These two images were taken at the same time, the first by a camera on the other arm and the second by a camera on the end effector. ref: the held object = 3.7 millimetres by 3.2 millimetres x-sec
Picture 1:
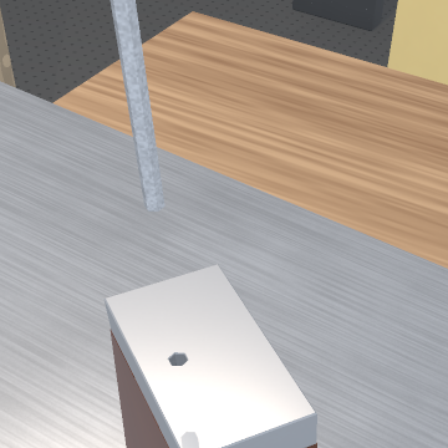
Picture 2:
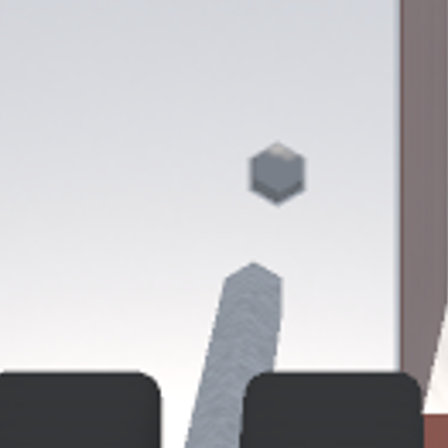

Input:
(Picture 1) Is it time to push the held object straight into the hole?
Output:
Yes. It's lined up and straight, so slide it straight in.
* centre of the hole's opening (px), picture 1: (178, 359)
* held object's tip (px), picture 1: (154, 206)
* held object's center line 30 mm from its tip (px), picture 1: (127, 32)
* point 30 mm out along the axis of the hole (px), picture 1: (160, 244)
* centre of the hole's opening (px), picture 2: (277, 174)
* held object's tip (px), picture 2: (253, 293)
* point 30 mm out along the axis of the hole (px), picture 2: (260, 263)
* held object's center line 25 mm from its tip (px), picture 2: (232, 408)
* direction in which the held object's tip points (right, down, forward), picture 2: [0.00, -0.02, 1.00]
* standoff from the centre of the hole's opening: 38 mm
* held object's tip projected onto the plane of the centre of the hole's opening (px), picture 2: (276, 174)
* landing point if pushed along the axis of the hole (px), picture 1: (178, 359)
